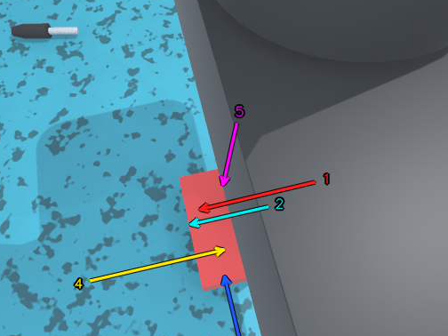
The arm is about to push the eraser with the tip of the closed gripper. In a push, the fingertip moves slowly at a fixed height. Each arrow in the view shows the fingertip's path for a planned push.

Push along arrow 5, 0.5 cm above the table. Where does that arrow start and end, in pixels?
From (236, 124) to (223, 184)

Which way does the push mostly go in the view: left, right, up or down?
down

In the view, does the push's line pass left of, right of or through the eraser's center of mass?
Through it

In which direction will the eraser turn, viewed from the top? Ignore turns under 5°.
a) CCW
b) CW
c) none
c
